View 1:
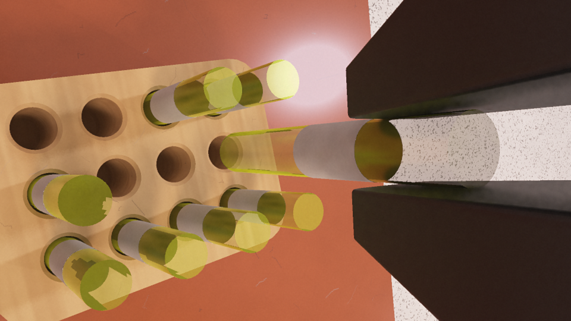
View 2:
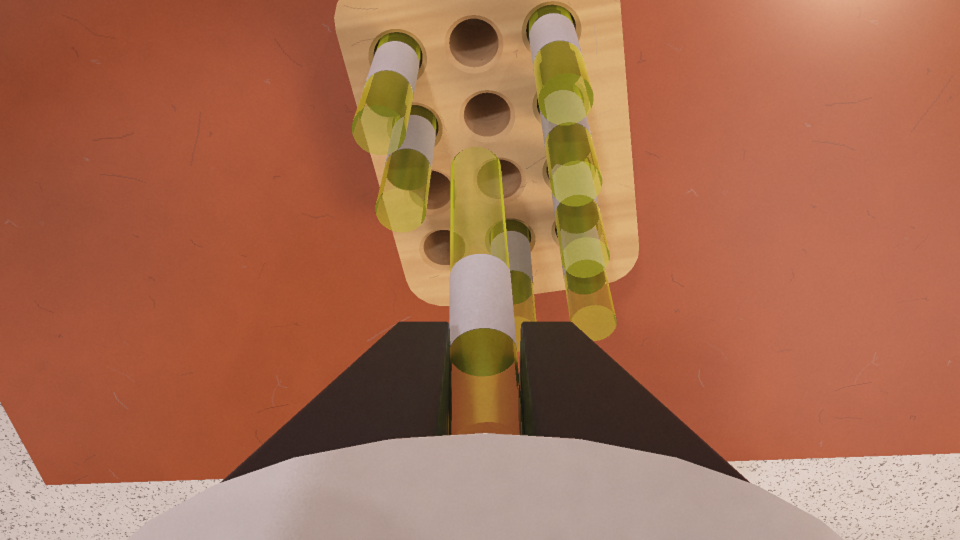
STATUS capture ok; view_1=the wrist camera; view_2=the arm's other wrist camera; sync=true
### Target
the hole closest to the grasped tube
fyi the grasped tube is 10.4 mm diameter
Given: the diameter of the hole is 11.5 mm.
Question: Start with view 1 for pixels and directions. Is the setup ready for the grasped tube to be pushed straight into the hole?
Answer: No. Swing the grasped tube's tail end 4.4° farther from the camera, pivoting on its tip. Shift the grasped tube 2.4 mm down in the image and 3.5 mm closer to the camera. Then push it straight in.
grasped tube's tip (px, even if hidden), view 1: (236, 152)
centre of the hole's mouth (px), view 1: (175, 164)
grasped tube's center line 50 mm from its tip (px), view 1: (360, 150)
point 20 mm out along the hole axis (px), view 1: (202, 163)
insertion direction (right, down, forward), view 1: [-0.58, 0.02, 0.81]
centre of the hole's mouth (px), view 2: (487, 116)
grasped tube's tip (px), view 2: (475, 166)
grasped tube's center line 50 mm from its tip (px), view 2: (482, 331)
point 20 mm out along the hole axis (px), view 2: (487, 153)
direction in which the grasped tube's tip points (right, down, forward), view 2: [-0.03, -0.63, 0.77]
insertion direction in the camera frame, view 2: [0.00, -0.57, 0.82]
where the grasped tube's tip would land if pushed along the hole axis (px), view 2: (477, 103)
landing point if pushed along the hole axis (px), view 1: (185, 156)
